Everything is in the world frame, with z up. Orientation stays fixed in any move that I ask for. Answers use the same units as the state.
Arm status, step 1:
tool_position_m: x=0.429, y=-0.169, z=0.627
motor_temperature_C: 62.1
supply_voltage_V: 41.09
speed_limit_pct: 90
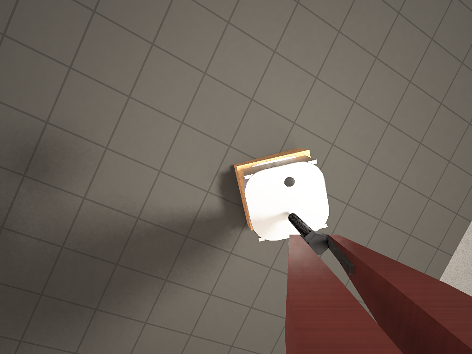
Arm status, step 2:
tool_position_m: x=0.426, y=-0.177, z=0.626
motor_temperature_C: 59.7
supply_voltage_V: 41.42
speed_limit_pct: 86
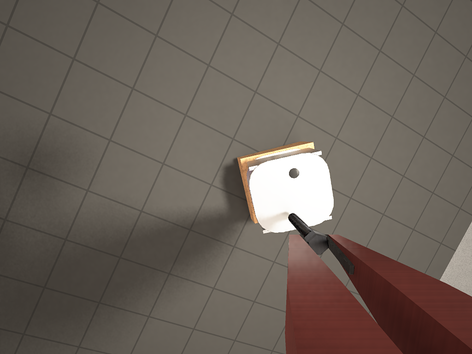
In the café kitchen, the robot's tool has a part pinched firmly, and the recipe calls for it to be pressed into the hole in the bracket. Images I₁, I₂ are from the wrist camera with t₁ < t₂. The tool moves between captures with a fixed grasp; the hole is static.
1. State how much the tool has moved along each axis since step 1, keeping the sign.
x=-0.003, y=-0.008, z=-0.001
